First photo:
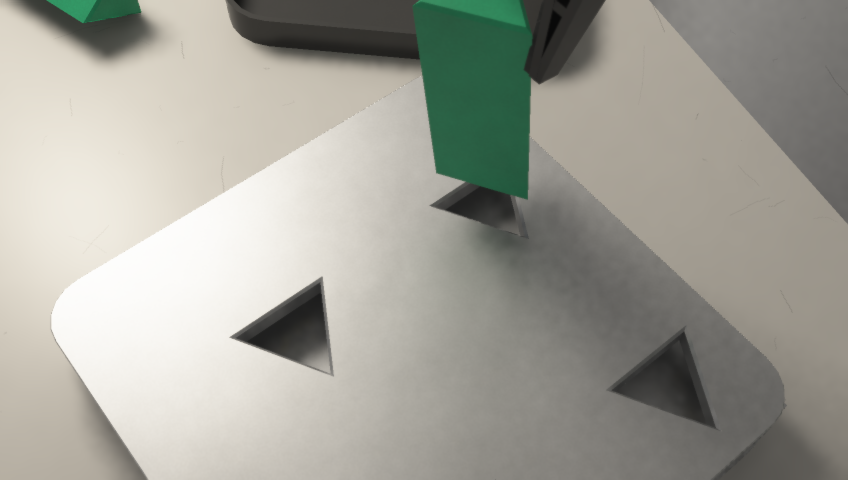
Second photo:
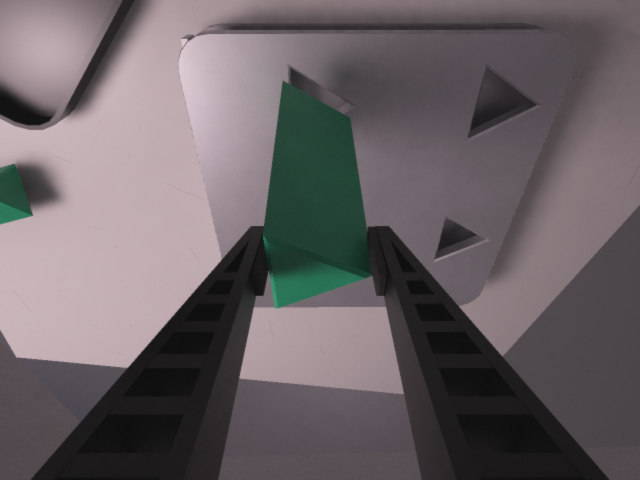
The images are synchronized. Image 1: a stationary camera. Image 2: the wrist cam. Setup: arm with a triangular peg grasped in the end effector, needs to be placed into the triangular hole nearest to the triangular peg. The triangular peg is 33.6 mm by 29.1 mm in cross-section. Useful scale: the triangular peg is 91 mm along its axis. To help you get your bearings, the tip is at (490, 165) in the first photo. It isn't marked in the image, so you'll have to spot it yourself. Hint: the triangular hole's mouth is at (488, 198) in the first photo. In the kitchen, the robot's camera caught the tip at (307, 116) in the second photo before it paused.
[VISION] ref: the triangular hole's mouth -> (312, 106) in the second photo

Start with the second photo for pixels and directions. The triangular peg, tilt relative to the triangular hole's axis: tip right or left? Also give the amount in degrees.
left, 1°

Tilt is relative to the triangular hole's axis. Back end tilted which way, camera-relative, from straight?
Away from the camera.

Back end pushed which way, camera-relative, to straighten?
Toward the camera.

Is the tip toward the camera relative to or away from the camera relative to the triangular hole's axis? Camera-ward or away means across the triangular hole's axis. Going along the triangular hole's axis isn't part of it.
toward

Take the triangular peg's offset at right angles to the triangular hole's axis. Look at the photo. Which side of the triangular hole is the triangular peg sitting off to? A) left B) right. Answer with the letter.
A

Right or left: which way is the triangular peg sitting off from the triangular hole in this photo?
left
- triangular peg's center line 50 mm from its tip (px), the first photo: (487, 80)
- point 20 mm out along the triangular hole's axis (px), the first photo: (493, 166)
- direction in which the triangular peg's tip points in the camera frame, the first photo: [0.08, 0.45, 0.89]
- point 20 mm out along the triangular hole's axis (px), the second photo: (311, 121)
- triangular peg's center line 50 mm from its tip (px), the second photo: (305, 186)
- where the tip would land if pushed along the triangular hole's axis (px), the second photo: (307, 103)
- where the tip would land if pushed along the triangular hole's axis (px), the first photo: (487, 193)
